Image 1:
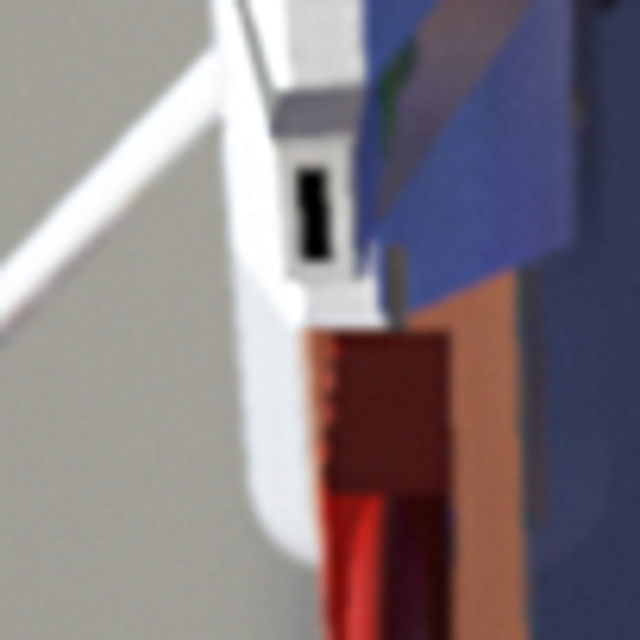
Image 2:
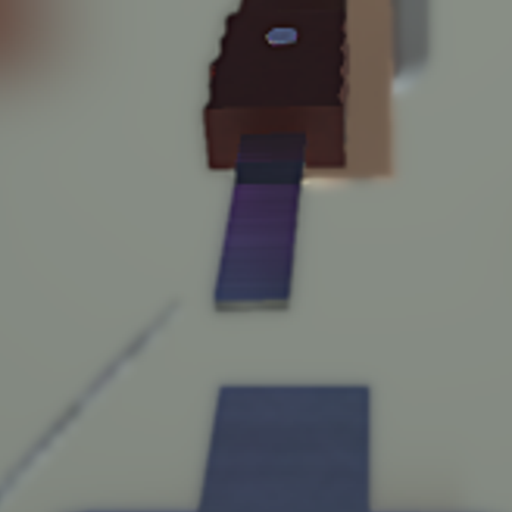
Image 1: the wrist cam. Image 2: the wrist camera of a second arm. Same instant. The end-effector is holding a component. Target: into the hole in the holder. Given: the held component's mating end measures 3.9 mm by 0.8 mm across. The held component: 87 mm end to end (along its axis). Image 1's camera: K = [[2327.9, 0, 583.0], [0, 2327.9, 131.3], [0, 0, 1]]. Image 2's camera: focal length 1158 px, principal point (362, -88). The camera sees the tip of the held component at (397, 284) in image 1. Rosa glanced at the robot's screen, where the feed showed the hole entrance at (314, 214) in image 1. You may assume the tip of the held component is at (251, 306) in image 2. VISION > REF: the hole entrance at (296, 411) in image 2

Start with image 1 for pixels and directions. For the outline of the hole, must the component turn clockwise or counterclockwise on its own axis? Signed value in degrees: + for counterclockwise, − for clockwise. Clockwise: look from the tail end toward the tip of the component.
2
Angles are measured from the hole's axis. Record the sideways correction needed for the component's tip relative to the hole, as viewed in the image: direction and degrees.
Right, 3°
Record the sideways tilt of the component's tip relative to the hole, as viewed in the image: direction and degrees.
Left, 3°
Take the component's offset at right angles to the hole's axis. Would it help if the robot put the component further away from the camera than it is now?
No
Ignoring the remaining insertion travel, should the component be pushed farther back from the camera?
No.
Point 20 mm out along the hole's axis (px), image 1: (264, 416)
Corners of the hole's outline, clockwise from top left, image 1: (296, 168), (326, 168), (332, 259), (302, 260)
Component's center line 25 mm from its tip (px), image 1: (389, 576)
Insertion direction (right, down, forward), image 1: [-0.02, -0.34, 0.94]
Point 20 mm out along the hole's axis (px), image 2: (316, 172)
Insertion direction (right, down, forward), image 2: [-0.01, 0.36, -0.93]
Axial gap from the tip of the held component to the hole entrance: 2.8 mm
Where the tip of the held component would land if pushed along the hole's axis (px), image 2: (245, 347)
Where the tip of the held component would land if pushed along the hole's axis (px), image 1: (401, 259)
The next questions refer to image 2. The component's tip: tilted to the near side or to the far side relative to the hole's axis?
Far side
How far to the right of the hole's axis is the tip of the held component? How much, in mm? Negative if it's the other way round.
-2.7
